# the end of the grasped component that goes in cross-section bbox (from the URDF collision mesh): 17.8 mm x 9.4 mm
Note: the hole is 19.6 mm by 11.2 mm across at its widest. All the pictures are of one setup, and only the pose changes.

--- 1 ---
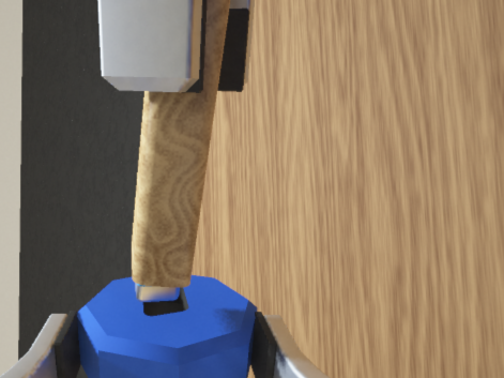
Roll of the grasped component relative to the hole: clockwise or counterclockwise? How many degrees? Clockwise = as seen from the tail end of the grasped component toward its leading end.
0°
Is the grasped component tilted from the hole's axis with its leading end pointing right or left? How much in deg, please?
left, 6°
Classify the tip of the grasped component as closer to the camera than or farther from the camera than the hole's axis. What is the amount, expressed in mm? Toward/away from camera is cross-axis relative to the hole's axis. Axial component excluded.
closer, 9.0 mm
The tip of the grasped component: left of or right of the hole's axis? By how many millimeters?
left, 2.2 mm
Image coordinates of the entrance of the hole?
(164, 297)
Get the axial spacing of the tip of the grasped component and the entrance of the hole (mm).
7.2 mm

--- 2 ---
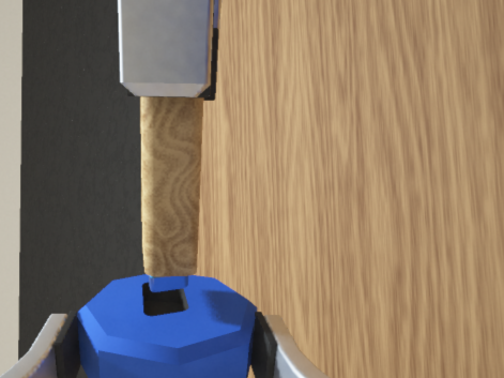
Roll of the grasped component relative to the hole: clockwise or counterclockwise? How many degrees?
0°
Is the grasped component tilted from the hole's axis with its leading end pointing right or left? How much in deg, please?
0°
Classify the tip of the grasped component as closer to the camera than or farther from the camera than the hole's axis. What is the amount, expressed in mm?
0.0 mm
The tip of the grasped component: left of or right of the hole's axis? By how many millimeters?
right, 0.6 mm
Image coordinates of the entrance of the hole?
(164, 297)
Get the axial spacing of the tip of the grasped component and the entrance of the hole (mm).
5.6 mm
